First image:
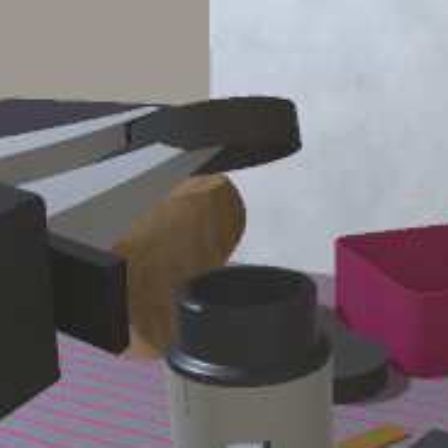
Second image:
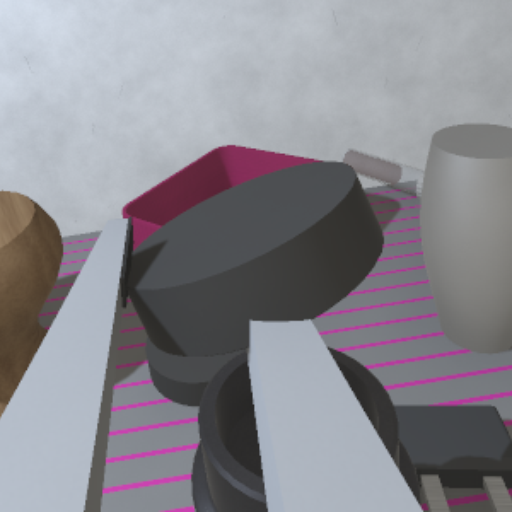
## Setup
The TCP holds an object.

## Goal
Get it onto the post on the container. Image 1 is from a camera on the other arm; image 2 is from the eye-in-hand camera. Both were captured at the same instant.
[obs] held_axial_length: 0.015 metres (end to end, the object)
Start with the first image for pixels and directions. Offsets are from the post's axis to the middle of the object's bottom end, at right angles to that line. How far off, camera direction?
2.1 mm too close to the camera.

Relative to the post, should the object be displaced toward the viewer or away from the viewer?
Away from the viewer

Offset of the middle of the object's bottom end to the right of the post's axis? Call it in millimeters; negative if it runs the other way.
-7.4

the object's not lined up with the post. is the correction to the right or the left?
to the right

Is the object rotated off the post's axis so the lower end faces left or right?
Right

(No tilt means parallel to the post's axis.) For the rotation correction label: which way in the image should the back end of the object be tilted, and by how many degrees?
Right, 6°

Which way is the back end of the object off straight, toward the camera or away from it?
Away from the camera, by 21°.

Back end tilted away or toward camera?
away
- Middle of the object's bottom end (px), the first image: [219, 160]
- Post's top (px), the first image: [245, 286]
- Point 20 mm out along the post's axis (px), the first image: [243, 232]
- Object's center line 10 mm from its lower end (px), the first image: [215, 131]
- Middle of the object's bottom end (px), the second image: [261, 275]
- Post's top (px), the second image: [293, 408]
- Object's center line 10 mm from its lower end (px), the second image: [242, 236]
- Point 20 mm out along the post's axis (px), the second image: [287, 347]
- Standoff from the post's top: 46.5 mm
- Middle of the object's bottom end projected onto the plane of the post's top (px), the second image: [279, 430]
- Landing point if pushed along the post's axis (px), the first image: [224, 289]
